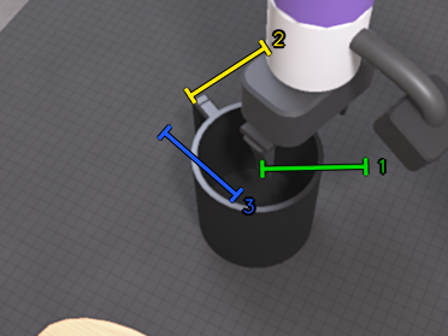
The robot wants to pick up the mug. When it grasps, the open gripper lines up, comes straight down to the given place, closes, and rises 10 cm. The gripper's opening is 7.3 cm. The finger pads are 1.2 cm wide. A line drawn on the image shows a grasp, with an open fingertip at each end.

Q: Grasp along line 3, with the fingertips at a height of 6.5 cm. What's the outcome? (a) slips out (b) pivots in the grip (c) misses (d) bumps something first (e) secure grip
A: e
